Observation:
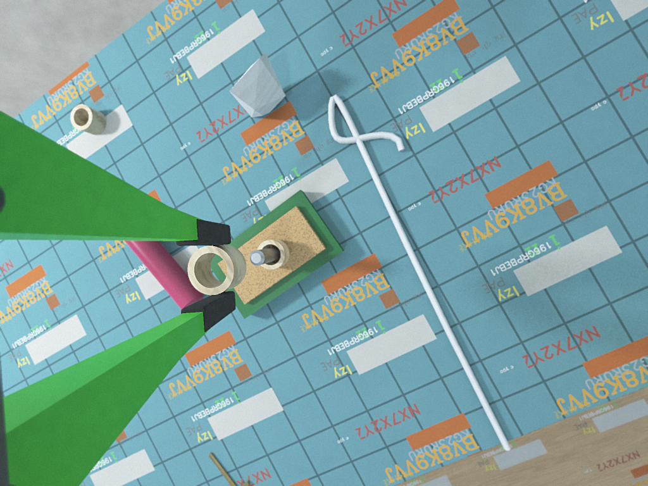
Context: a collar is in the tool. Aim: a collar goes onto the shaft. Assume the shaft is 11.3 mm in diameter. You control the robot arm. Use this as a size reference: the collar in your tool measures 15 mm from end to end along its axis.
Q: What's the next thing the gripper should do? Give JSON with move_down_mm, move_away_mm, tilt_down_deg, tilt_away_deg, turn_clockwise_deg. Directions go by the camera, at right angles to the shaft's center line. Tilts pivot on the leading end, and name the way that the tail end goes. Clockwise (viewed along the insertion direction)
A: {"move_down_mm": -0.8, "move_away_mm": 0.2, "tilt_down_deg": 0, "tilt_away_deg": 0, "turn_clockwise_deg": 0}
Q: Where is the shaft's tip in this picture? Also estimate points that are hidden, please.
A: [256, 258]
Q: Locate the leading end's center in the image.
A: [225, 266]
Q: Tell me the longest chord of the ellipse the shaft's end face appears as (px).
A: 10
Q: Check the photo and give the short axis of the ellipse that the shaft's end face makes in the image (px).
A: 10
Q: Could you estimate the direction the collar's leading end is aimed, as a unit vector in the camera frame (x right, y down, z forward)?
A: [0.14, -0.04, 0.99]
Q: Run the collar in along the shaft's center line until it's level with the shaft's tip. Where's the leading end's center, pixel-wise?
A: [256, 259]
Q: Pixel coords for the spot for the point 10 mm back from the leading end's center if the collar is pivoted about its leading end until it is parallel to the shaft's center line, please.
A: [215, 269]
